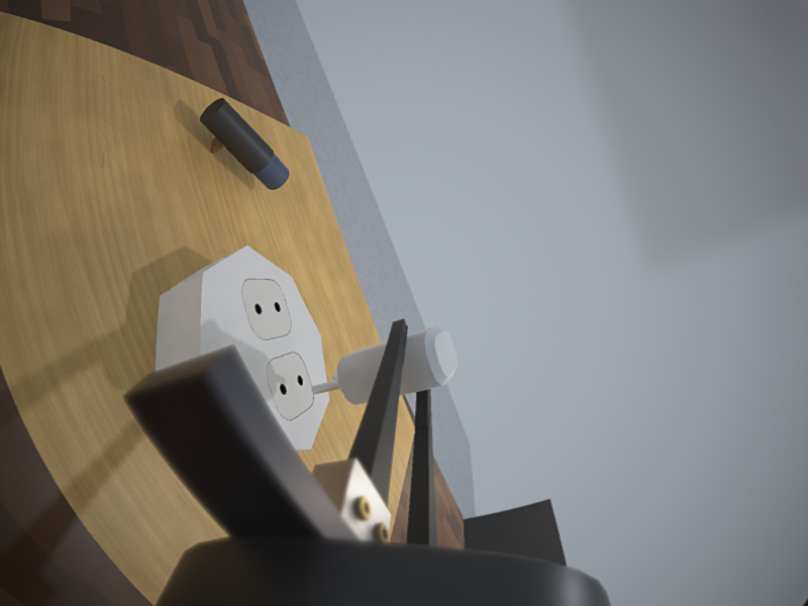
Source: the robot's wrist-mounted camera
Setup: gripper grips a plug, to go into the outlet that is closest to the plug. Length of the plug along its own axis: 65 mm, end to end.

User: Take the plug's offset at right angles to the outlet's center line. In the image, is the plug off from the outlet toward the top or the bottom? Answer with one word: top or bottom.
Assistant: bottom

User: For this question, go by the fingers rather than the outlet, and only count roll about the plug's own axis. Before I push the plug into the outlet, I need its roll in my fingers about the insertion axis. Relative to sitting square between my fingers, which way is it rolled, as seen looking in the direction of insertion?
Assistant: Clockwise

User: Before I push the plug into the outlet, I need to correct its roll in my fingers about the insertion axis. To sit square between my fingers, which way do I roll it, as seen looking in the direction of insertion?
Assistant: Counterclockwise

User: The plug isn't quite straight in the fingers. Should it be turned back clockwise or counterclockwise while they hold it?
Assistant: It should be turned back counterclockwise, 18 degrees.

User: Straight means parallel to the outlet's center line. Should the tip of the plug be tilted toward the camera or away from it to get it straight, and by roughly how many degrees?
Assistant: Toward the camera, 9°

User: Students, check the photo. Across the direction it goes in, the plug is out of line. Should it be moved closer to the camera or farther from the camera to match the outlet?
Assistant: Farther

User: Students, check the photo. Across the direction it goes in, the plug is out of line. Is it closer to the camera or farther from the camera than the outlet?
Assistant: Closer

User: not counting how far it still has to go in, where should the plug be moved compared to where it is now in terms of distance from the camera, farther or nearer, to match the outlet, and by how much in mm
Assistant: farther, 5.0 mm
